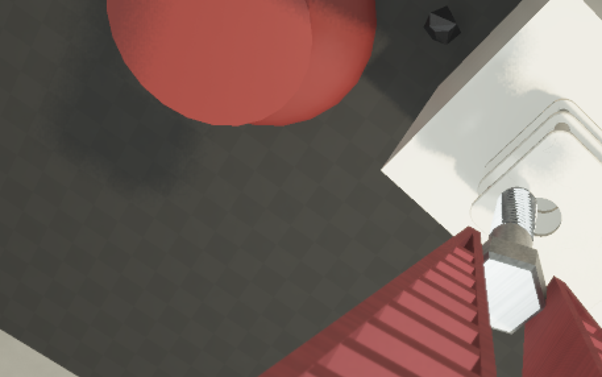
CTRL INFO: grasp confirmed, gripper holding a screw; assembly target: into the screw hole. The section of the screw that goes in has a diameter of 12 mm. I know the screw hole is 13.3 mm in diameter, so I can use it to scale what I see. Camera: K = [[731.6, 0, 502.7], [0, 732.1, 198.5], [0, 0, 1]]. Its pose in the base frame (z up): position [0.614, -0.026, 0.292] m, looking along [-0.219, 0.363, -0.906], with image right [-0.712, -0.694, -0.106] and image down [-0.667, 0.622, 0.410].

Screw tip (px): x=517, y=204
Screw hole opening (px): x=540, y=217
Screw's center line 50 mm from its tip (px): x=501, y=288
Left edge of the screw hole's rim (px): x=518, y=213
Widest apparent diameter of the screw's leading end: 40 px
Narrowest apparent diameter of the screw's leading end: 36 px
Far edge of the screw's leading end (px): x=514, y=222
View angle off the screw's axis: 23°
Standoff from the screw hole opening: 8.4 mm
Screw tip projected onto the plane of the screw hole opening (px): x=520, y=193

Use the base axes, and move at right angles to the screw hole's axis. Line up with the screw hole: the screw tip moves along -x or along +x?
-x

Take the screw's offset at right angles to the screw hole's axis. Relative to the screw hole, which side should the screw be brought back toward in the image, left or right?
Right

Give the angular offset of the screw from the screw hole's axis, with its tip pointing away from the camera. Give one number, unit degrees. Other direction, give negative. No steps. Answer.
+2

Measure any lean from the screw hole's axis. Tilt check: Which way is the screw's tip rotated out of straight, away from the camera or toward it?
The tip is rotated 2° away from the camera.

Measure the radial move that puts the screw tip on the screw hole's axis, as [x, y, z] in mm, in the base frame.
[-9.9, 1.3, 0.0]

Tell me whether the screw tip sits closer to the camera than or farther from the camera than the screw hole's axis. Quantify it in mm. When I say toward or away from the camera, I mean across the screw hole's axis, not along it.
Closer, 6.9 mm

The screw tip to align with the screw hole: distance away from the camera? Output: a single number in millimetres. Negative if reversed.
+6.9

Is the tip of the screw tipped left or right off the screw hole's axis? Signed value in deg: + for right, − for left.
-1

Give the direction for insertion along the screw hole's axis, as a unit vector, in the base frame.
[0.00, 0.00, -1.00]

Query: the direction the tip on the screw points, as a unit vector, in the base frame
[-0.02, 0.04, -1.00]
